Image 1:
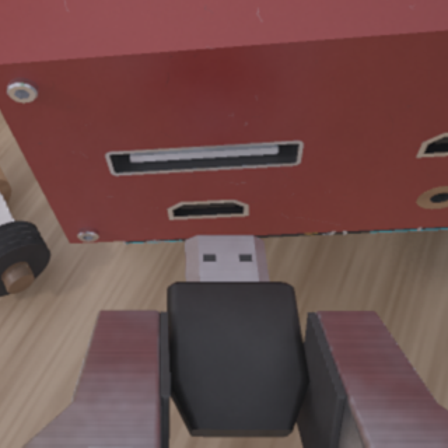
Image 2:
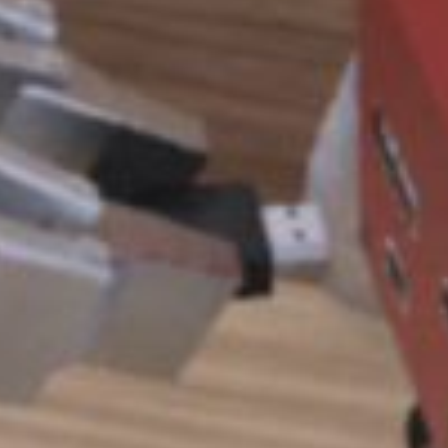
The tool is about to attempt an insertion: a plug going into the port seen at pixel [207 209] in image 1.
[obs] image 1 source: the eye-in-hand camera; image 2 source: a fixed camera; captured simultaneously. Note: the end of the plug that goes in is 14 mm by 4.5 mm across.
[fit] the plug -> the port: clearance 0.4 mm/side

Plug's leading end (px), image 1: (224, 240)
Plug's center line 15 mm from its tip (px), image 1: (231, 328)
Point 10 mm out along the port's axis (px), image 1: (211, 256)
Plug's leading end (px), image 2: (324, 234)
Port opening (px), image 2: (395, 272)
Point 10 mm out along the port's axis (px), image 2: (330, 277)
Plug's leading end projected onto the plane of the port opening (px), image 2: (398, 228)
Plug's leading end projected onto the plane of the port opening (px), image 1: (219, 185)
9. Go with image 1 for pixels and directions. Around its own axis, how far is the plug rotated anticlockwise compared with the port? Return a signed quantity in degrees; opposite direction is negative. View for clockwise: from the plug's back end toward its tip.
-7
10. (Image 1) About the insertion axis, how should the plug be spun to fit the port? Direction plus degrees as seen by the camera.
CCW 7°
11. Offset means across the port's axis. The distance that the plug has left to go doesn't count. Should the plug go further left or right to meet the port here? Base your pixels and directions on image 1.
left
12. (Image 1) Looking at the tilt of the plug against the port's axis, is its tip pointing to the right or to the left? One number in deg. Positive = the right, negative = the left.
0
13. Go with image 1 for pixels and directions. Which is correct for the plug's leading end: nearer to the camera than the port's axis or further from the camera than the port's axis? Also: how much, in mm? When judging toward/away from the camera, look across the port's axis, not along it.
9 mm nearer
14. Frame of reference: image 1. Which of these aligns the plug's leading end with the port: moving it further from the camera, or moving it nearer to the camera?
Further
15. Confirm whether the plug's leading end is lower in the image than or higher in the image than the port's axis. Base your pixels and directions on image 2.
Higher
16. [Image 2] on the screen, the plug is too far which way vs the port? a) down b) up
b
